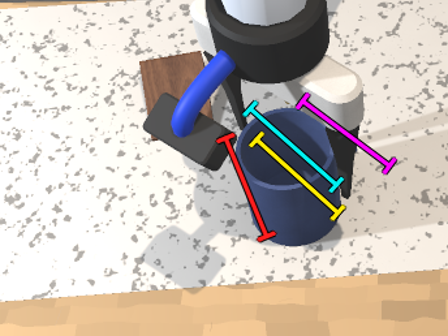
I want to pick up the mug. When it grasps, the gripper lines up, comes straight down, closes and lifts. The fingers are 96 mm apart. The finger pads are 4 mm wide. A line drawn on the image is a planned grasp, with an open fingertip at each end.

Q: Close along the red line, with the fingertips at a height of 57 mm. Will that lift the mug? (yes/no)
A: no
